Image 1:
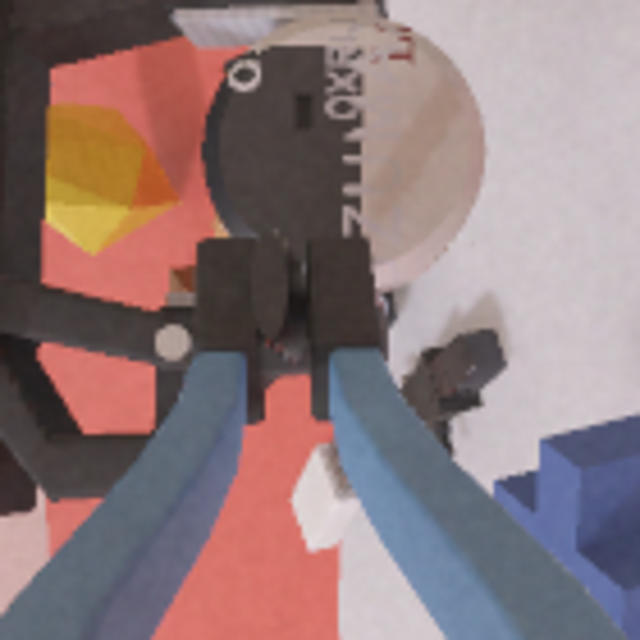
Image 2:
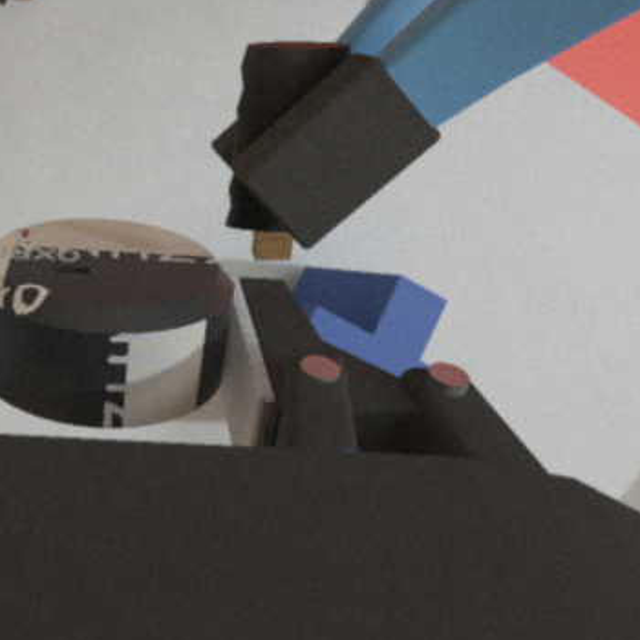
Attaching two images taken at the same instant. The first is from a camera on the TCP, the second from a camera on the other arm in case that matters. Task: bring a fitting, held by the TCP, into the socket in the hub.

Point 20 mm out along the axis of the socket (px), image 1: x=299, y=78
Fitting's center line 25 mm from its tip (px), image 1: x=272, y=287
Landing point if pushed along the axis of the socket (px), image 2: x=266, y=281
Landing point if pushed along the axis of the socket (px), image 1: x=297, y=315
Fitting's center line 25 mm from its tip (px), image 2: x=295, y=68
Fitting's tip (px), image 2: x=270, y=257
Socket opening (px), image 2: x=72, y=269

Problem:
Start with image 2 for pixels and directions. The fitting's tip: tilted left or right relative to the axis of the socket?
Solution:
Right

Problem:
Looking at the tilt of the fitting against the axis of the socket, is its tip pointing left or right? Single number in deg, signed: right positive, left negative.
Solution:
2
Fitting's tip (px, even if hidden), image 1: x=297, y=313
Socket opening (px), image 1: x=303, y=112
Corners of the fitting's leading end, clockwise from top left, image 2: x=251, y=253, x=286, y=253, x=290, y=261, x=254, y=261
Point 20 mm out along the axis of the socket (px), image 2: x=79, y=123

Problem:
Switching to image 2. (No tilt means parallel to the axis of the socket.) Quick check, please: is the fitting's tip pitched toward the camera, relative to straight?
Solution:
No

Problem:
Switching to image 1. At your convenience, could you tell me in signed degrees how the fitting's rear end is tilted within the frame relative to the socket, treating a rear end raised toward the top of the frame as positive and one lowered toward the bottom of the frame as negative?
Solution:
+2°

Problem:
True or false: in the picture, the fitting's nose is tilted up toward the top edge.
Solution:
False
